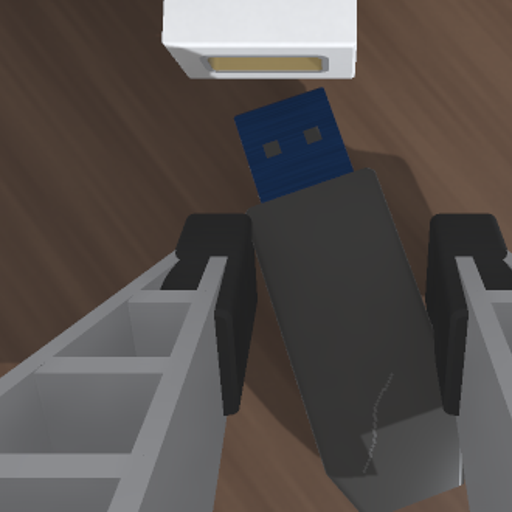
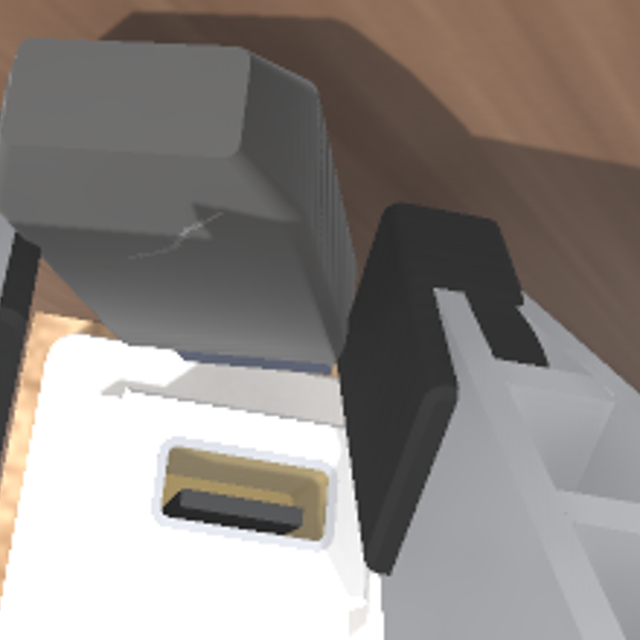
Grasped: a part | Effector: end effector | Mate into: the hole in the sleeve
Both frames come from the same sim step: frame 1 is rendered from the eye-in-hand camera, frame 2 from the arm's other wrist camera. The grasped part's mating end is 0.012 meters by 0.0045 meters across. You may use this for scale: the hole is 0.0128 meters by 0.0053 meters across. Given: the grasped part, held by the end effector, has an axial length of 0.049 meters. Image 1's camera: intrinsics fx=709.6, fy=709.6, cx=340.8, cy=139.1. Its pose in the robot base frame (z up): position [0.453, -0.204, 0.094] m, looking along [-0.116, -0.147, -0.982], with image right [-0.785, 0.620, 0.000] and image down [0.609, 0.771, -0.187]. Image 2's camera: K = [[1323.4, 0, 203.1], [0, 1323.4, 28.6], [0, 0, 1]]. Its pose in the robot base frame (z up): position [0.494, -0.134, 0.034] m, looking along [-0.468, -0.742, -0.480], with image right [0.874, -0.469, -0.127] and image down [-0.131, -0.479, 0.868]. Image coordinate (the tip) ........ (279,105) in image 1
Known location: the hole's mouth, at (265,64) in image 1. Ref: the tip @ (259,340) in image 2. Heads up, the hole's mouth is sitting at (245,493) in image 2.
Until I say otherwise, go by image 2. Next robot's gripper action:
Swing the part's back end 20° to the right, pivoting on its tip. Move the part 0.8 mm to the left and 11.3 mm toward the bottom of the picture. Then push it straight in.
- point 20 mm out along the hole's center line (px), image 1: (262,241)
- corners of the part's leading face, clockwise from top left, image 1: (232,115), (323,85), (324,96), (238,125)
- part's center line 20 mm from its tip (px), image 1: (330,253)
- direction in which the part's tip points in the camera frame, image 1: [-0.33, -0.91, 0.23]
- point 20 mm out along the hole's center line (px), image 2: (309,445)
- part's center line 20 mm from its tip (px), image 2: (219,268)
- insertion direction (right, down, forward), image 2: [-0.17, 0.46, 0.87]
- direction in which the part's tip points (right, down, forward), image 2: [0.17, 0.44, 0.88]
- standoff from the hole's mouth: 2.2 mm
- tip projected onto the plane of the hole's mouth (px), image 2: (253,347)
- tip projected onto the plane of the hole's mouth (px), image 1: (280,89)
